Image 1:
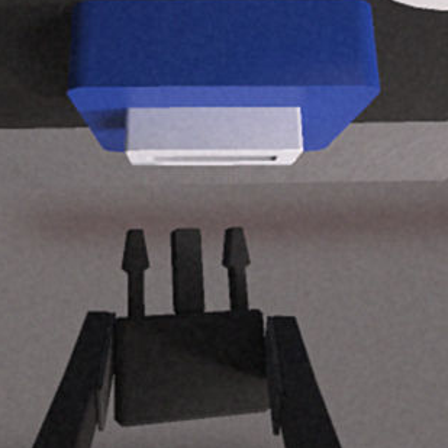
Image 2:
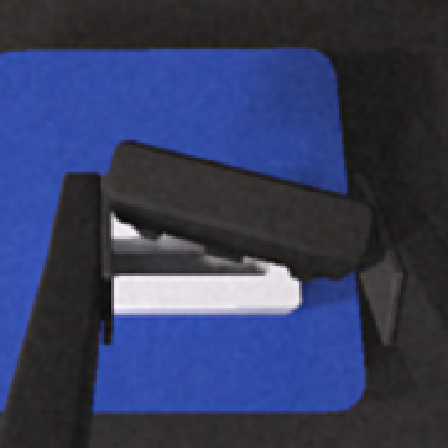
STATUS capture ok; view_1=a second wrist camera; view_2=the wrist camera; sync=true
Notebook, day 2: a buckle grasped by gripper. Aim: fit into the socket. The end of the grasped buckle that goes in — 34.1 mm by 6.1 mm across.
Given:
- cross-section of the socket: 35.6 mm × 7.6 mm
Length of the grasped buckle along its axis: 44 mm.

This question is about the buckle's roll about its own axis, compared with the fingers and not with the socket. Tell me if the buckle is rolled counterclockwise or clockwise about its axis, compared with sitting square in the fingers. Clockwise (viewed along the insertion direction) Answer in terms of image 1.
clockwise
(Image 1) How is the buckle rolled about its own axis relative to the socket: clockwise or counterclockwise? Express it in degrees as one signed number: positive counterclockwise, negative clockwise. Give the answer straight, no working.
-16
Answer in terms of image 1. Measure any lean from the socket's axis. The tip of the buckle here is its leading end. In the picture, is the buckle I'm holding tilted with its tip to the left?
Yes
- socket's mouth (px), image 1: (212, 158)
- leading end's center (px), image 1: (185, 229)
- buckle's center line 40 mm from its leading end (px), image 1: (192, 397)
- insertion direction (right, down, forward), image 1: [-0.01, -0.95, 0.32]
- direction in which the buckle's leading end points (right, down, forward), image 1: [-0.05, -0.94, 0.34]
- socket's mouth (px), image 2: (178, 256)
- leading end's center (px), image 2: (225, 242)
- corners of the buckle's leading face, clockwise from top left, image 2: (147, 204), (314, 248), (307, 282), (138, 237)
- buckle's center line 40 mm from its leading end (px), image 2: (238, 204)
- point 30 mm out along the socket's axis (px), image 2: (186, 229)
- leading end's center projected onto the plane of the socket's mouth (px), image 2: (217, 258)
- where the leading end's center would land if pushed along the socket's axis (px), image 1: (185, 158)
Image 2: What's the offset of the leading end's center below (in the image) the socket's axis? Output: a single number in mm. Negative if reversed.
1
